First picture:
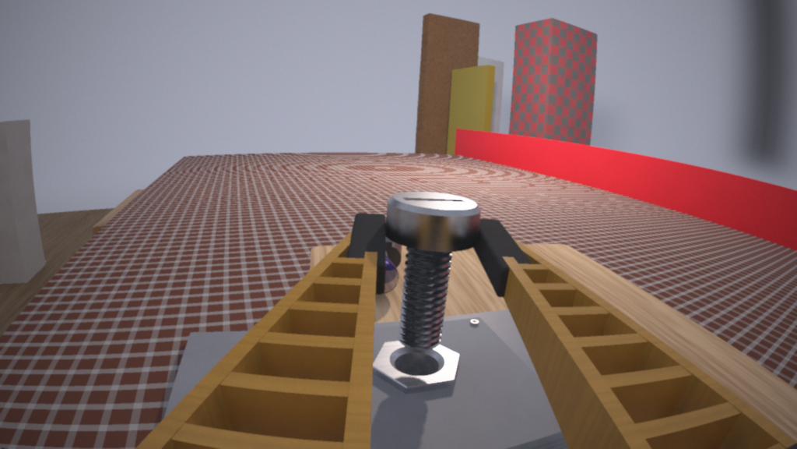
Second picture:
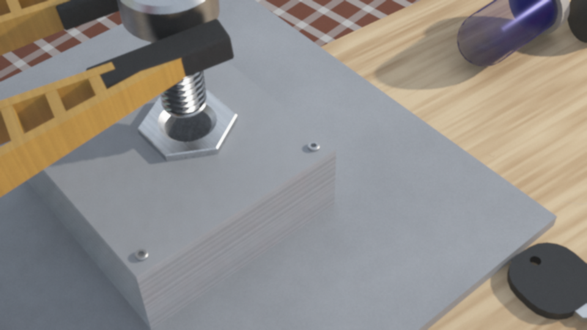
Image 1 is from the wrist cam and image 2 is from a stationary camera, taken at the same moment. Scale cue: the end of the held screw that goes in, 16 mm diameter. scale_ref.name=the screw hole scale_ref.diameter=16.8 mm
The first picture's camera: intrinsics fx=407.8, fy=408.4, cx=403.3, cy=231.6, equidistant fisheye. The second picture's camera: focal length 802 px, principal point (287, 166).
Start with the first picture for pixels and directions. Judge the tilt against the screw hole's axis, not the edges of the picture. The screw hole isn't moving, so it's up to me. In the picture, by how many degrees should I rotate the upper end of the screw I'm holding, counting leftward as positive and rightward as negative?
2°
